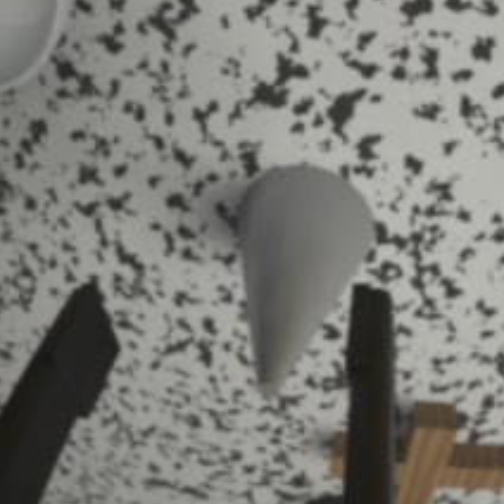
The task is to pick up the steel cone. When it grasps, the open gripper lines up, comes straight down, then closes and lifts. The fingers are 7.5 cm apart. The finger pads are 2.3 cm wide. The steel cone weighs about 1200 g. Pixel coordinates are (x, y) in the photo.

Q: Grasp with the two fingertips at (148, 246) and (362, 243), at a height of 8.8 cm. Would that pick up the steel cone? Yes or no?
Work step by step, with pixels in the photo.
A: Way in: clear.
Between the pads: nothing. They close 2.9 cm to the side of it.
Answer: No
